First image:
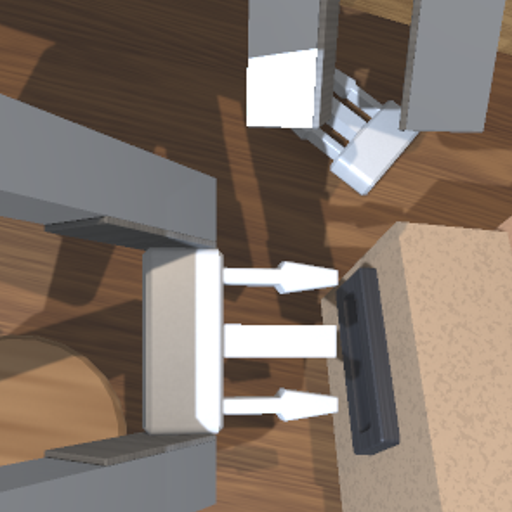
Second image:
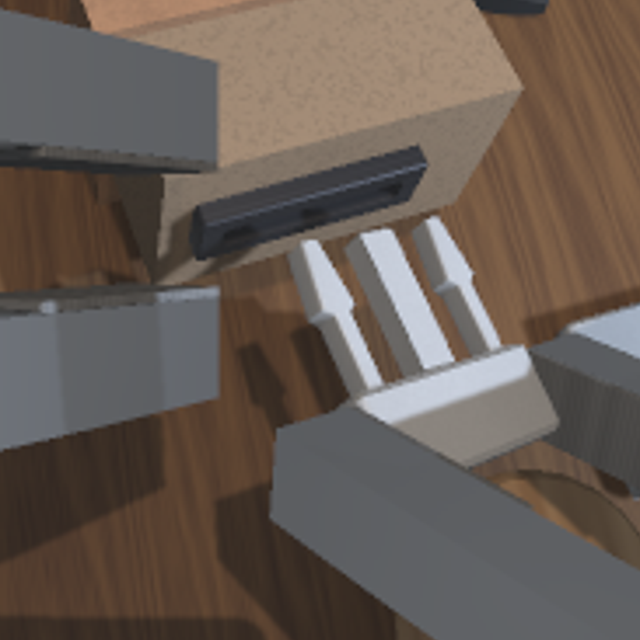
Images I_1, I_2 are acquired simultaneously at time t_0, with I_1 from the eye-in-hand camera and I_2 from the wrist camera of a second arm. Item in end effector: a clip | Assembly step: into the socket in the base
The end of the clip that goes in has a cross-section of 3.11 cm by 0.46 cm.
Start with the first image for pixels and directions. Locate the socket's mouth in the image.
(356, 359)

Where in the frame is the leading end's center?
(333, 341)

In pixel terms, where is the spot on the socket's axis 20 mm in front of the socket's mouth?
(269, 355)

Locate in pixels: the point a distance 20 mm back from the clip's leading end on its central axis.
(235, 341)

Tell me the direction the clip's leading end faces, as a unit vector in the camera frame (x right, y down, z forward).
[0.99, 0.00, 0.17]

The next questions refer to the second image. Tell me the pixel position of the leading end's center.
(366, 236)

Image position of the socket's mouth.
(313, 213)

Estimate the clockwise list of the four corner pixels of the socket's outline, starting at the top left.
(223, 231), (404, 180), (396, 197), (220, 247)

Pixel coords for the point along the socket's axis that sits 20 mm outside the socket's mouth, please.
(360, 321)

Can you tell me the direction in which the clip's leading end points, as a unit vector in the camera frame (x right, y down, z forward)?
[-0.35, -0.86, 0.37]

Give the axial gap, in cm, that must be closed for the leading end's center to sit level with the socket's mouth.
1.16 cm

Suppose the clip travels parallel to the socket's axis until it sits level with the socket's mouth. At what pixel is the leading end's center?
(336, 171)

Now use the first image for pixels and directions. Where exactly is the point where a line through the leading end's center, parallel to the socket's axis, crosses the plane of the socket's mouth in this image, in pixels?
(386, 344)

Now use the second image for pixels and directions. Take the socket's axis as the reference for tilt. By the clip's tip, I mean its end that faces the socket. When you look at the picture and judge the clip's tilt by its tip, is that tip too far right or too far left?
The tip is too far left.

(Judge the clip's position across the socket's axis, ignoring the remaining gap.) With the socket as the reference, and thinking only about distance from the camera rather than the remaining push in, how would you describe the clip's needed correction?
Further from the camera

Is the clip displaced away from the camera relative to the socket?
No

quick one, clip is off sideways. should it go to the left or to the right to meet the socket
to the left

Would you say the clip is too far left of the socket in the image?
No

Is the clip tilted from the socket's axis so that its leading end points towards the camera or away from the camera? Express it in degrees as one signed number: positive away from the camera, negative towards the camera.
-3

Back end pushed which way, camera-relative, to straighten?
Toward the camera.

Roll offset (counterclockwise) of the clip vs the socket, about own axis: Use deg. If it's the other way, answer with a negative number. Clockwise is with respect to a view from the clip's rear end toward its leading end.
-21

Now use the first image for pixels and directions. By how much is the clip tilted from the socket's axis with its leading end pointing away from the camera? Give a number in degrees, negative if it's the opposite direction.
-1
